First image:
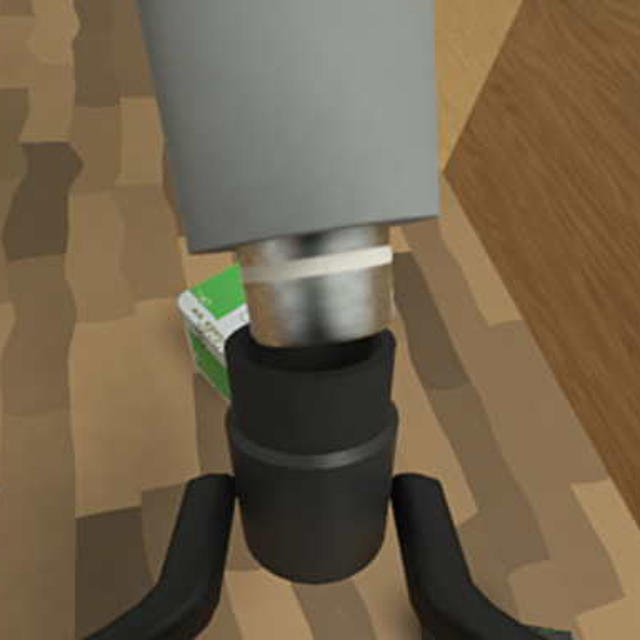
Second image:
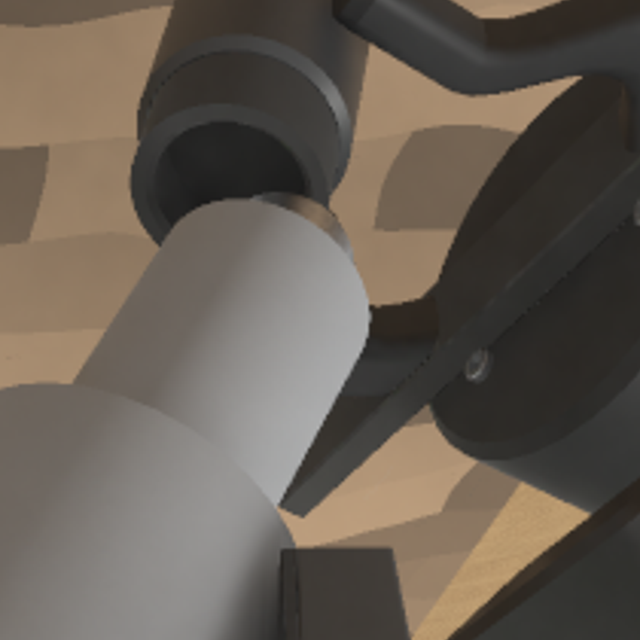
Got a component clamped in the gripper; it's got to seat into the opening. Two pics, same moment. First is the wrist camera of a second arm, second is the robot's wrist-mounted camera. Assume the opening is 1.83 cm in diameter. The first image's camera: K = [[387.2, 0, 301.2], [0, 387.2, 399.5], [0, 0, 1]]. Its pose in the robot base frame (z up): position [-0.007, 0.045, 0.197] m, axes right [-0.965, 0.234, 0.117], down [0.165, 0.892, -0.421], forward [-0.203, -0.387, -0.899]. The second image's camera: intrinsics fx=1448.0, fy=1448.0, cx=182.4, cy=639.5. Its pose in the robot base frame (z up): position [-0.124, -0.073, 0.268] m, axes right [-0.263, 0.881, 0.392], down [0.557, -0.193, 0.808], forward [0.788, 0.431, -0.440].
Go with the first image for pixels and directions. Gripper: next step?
Tilt the component's tail end 6 degrees right and 11 degrees toward the camera, pivoting on its tip. Move the component 1.7 mm left and 8.7 mm away from the camera. Then guide it straight in.
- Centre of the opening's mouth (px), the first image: (309, 339)
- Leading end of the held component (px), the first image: (322, 329)
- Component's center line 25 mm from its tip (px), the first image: (289, 59)
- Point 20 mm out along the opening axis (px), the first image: (304, 174)
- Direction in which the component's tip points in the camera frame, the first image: [0.14, 0.93, 0.35]
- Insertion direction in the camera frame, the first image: [0.03, 0.85, 0.53]
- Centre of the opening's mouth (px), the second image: (228, 195)
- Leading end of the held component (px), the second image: (291, 249)
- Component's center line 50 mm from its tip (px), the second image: (117, 541)
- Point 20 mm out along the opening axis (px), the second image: (200, 302)
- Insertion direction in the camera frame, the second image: [0.17, -0.78, 0.61]
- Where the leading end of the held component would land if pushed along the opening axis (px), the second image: (296, 225)
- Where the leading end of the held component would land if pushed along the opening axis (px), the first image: (322, 367)
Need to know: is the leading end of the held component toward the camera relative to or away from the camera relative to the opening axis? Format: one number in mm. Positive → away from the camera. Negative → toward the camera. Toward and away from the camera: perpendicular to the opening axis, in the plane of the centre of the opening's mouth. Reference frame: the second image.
1.9
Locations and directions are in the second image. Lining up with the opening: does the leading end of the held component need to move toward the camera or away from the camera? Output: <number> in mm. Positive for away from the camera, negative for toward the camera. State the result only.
-1.9
